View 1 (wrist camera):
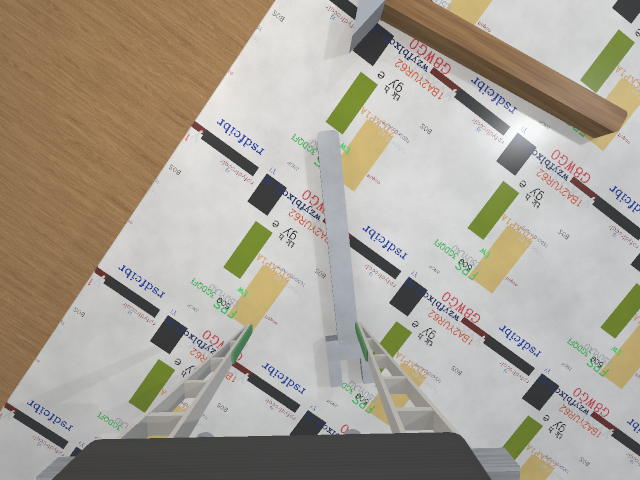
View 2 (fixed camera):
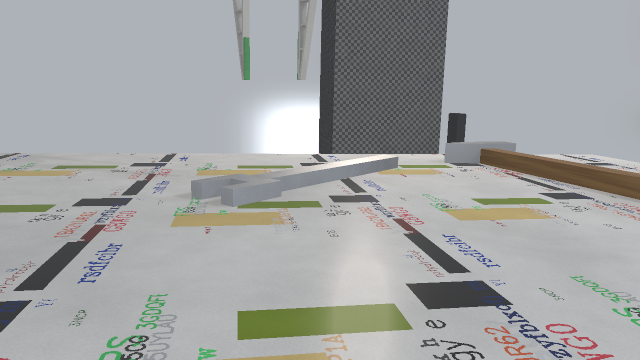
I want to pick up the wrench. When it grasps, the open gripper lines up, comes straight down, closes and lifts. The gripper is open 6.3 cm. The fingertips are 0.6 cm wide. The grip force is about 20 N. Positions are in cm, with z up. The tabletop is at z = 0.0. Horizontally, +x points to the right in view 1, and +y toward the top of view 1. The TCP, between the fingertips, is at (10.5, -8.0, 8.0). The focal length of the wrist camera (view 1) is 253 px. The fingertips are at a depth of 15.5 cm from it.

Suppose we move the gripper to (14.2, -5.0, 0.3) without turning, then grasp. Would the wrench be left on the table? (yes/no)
no

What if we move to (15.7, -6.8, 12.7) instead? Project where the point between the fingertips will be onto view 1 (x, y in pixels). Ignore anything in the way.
(419, 347)

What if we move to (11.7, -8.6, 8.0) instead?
(323, 336)
